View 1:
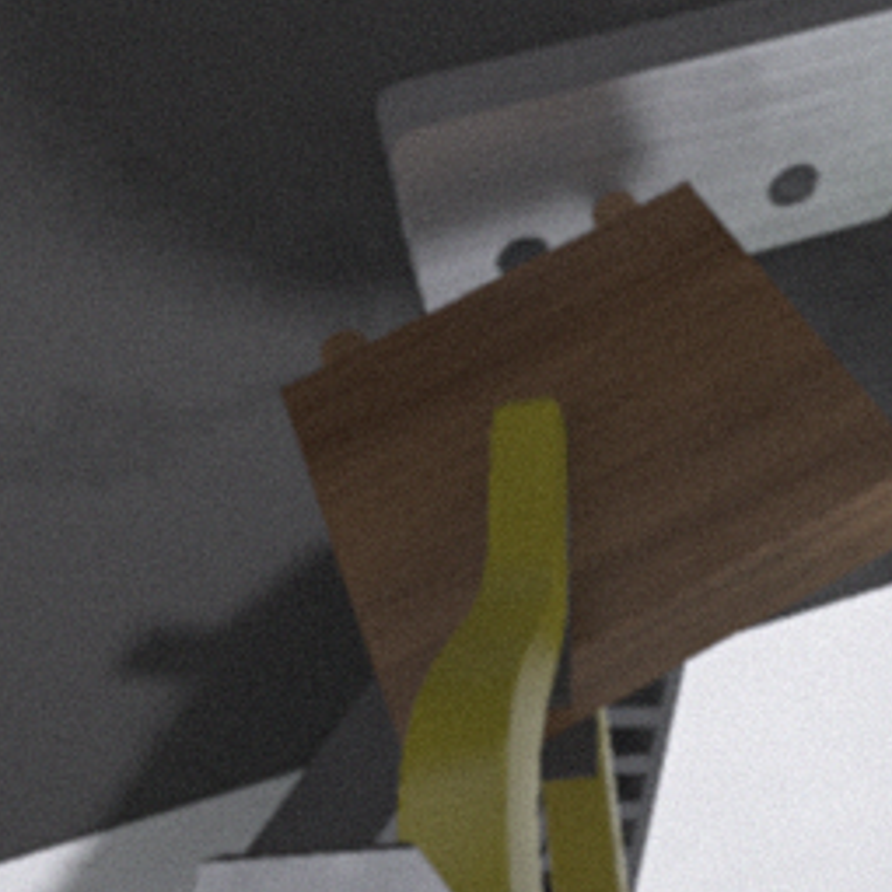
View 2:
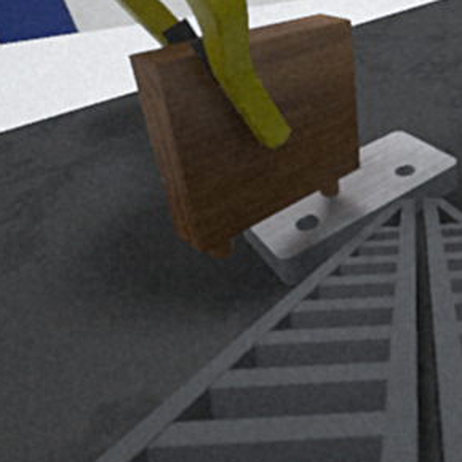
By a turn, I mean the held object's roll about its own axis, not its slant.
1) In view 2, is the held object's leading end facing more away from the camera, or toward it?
away
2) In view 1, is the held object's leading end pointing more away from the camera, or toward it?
away
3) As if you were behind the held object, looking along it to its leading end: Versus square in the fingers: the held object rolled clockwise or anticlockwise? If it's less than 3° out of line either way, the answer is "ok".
anticlockwise
